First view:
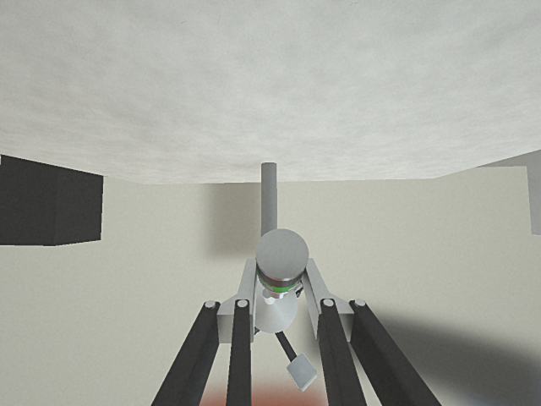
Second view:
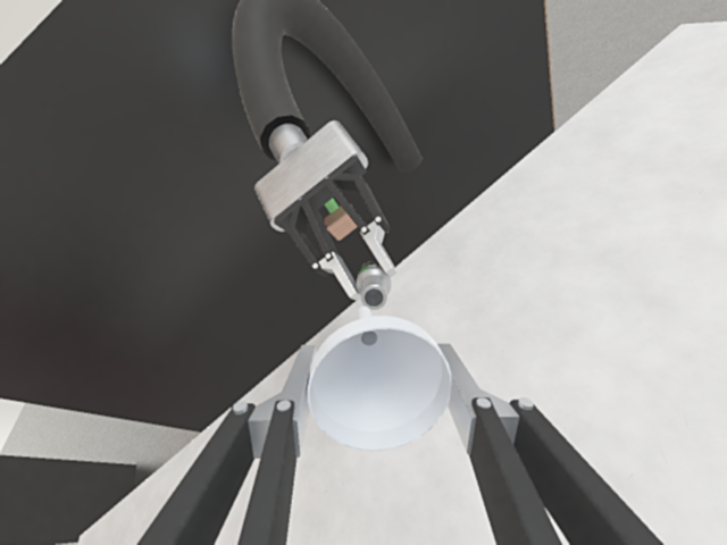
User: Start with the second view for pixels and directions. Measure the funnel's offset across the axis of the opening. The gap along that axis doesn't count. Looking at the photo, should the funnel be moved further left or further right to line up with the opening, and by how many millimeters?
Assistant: Further right, 6.7 mm
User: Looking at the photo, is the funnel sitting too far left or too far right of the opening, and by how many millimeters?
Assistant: Too far left, 6.7 mm
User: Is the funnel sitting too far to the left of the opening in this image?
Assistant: Yes
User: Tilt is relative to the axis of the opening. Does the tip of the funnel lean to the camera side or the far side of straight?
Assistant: It leans to the camera side, by 2°.
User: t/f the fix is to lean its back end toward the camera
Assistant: true
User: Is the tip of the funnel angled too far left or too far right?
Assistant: Too far left
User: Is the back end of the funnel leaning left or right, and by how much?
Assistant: Right, 7°
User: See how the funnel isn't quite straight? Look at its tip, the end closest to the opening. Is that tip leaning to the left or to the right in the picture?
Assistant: Left
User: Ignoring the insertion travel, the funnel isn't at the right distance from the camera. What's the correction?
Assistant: Bring it closer to the camera.
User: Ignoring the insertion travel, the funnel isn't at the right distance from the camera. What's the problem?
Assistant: It's too far from the camera.
